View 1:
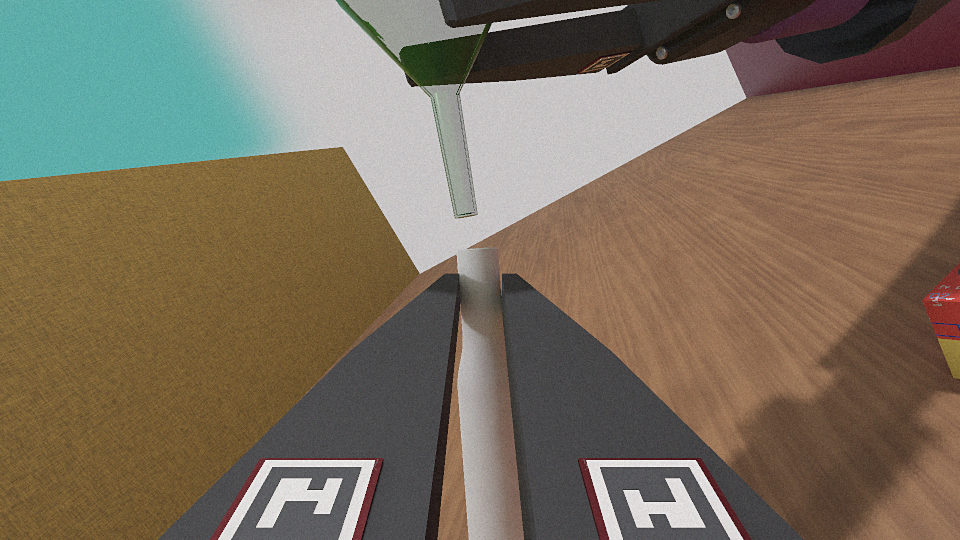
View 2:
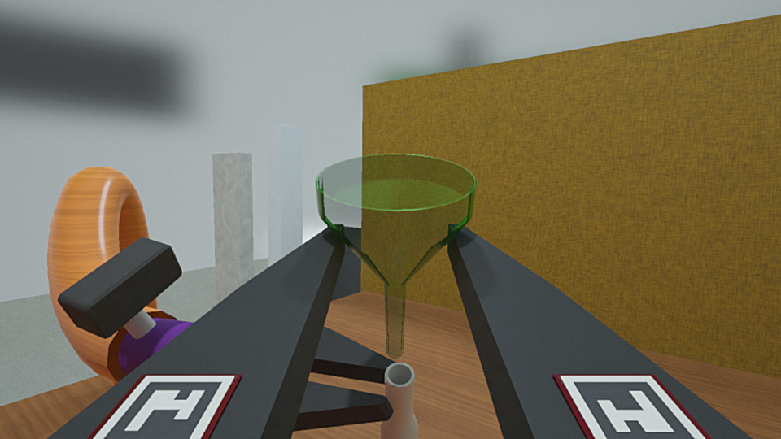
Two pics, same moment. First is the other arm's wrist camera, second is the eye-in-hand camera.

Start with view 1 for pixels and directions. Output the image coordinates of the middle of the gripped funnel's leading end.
(466, 216)
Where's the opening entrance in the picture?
(477, 248)
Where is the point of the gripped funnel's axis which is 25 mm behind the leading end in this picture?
(451, 133)
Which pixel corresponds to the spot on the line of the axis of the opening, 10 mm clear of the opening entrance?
(474, 216)
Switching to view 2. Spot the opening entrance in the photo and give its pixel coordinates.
(399, 374)
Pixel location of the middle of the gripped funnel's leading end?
(394, 352)
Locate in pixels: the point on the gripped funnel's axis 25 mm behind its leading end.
(395, 304)
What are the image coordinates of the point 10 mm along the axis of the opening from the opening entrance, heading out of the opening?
(399, 358)
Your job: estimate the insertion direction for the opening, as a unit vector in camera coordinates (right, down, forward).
[0.01, 0.84, 0.54]
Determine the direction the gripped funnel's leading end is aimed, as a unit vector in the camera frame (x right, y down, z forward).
[0.00, 0.89, 0.45]
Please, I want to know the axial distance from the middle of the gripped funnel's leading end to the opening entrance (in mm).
9.8
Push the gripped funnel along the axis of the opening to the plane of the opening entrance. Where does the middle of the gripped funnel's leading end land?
(394, 367)
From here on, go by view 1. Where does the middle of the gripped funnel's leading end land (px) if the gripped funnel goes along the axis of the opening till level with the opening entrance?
(468, 249)
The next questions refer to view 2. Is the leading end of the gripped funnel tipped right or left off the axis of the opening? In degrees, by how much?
0 degrees
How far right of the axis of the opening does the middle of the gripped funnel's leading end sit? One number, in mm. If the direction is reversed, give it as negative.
-2.1
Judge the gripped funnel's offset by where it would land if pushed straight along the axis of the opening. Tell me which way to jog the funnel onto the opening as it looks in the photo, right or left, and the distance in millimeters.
Right, 2.1 millimeters
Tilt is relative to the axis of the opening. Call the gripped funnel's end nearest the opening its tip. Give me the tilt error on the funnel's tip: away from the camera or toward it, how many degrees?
Toward the camera, 6°
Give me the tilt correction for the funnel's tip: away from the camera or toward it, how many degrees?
Away from the camera, 6°
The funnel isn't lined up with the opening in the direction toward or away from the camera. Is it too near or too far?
Too far
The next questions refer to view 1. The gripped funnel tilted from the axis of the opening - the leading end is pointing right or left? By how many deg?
6 degrees right
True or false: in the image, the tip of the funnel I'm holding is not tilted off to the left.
True
